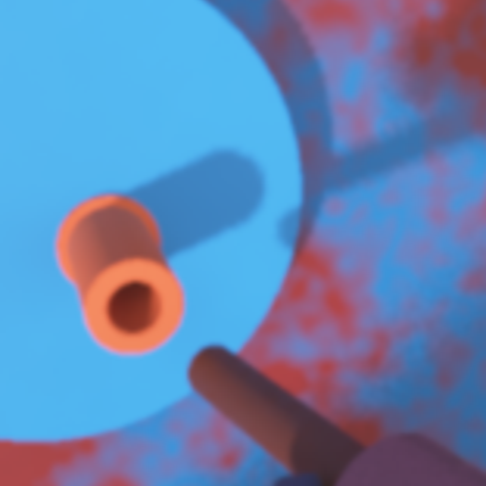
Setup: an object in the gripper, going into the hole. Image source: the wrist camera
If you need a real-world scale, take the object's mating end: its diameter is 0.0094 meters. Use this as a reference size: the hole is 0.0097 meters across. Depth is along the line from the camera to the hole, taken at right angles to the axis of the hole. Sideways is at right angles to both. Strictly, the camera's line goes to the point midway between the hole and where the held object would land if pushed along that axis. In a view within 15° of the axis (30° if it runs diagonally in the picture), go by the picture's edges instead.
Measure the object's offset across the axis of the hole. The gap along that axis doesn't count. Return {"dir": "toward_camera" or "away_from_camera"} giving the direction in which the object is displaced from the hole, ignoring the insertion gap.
{"dir": "away_from_camera"}

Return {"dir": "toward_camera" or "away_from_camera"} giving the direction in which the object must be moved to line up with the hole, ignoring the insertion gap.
{"dir": "toward_camera"}

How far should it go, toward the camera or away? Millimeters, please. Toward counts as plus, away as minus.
+15.1 mm

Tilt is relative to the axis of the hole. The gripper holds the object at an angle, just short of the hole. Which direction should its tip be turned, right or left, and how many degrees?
Right, 13 degrees

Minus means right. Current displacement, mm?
-7.0 mm

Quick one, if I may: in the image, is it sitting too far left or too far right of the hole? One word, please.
right

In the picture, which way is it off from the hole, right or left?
right
